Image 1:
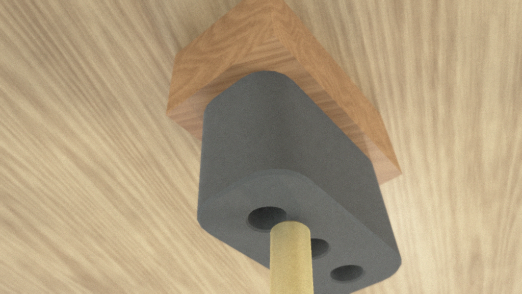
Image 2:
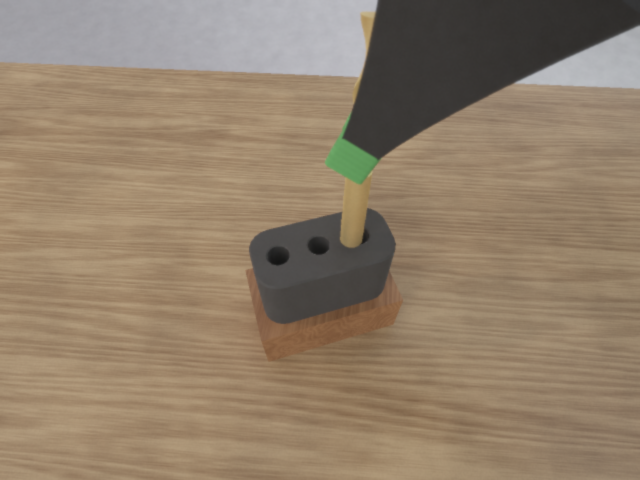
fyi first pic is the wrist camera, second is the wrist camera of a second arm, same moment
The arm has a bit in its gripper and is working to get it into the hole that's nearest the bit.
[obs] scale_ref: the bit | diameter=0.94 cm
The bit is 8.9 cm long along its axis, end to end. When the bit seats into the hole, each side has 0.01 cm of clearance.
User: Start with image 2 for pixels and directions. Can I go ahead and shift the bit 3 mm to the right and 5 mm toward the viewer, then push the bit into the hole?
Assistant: Not yet. That move goes the wrong way. Swing the bit's rear end 4 deg toward the viewer, pivoting on its leading end. Shift the bit 3 mm to the right and 5 mm away from the viewer. Then slide it straight in.

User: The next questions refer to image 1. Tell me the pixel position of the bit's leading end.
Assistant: [290, 229]

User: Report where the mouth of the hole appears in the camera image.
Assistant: [267, 220]

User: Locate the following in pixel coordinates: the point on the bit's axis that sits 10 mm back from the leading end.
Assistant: [290, 267]

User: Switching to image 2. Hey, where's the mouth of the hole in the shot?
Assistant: [358, 234]

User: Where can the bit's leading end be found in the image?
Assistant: [350, 240]

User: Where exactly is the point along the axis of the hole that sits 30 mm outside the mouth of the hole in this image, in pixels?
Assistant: [364, 188]

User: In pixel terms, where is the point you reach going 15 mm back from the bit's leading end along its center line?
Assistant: [353, 216]

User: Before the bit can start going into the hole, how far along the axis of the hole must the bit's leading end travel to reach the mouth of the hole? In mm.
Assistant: 2 mm

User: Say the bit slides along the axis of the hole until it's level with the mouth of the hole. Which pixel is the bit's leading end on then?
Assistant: [350, 242]

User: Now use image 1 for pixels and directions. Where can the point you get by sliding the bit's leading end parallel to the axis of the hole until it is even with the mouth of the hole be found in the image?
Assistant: [289, 223]

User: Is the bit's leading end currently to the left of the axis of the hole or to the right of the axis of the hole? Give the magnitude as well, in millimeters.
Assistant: right, 5 mm

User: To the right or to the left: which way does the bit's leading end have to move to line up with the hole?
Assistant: left
